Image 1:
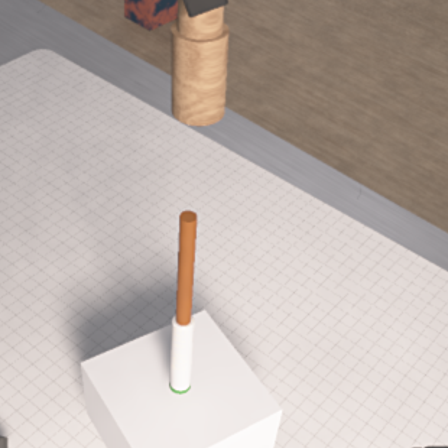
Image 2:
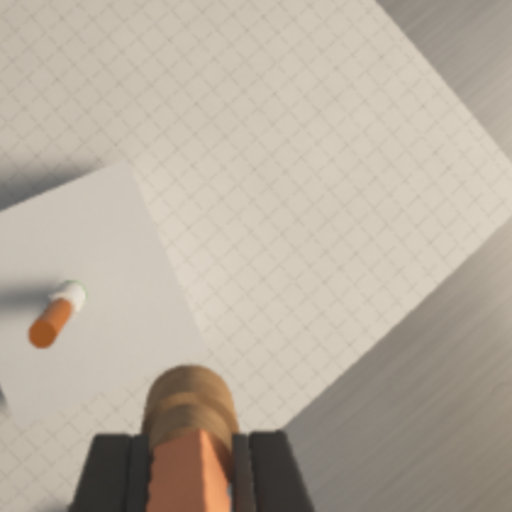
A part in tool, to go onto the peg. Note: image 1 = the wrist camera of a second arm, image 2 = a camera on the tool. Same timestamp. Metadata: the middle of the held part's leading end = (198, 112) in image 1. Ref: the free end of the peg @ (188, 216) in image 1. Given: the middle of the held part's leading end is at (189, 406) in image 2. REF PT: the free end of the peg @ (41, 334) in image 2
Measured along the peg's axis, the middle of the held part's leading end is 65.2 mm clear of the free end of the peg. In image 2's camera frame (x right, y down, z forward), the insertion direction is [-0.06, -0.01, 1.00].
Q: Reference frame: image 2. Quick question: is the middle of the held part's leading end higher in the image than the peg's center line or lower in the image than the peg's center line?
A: Lower
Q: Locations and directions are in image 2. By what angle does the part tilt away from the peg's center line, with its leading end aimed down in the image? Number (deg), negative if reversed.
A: -1.1
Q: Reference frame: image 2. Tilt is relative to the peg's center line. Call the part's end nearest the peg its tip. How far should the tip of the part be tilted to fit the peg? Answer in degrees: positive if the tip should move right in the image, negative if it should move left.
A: -3.0°
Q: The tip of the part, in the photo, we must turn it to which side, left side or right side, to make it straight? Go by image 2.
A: left
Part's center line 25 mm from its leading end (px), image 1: (200, 23)
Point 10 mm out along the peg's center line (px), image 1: (189, 195)
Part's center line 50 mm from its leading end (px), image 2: (190, 499)
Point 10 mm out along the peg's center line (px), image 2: (37, 340)
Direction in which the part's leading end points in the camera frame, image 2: [-0.01, -0.03, 1.00]
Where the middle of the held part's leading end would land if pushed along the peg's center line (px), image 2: (173, 350)
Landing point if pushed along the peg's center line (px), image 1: (189, 276)
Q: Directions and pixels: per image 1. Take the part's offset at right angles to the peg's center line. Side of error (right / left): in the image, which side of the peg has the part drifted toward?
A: Right
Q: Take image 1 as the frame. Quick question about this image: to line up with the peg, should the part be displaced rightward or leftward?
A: It should be displaced leftward.
